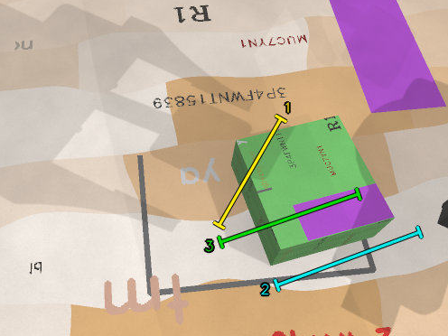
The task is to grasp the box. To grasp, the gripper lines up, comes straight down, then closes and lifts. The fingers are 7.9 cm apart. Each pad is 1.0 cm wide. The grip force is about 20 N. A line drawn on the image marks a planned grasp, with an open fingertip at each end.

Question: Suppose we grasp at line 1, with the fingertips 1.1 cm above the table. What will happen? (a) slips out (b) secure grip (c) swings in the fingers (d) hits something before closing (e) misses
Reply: a
